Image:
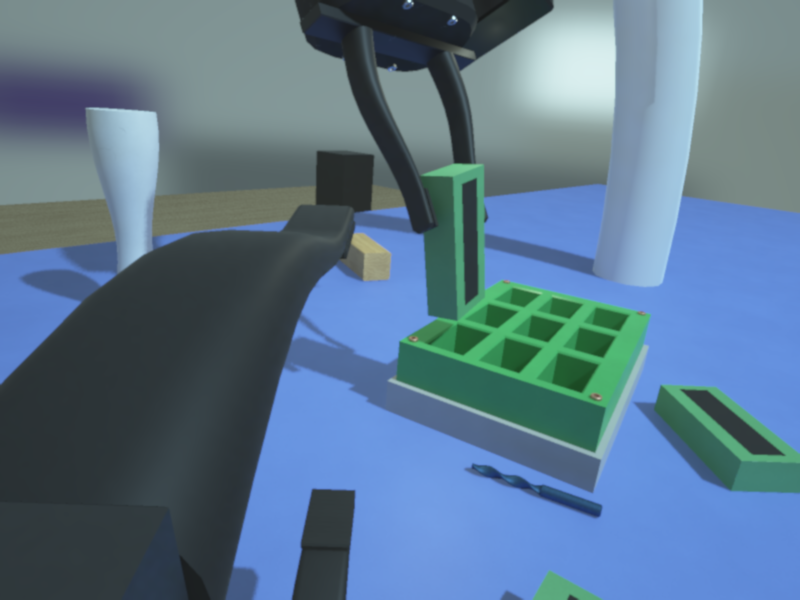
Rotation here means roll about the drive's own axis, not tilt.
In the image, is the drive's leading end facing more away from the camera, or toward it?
Away
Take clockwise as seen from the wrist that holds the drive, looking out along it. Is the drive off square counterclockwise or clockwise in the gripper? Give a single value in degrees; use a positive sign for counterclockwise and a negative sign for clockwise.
10
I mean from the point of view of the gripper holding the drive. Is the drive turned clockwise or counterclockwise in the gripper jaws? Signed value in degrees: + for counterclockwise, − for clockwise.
10
